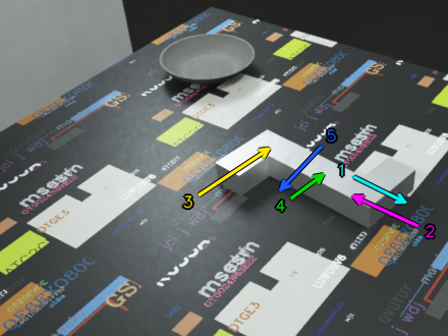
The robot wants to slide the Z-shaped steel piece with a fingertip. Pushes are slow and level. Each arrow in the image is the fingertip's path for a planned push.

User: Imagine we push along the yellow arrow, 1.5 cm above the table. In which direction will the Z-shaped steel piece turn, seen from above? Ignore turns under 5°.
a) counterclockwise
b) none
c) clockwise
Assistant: c
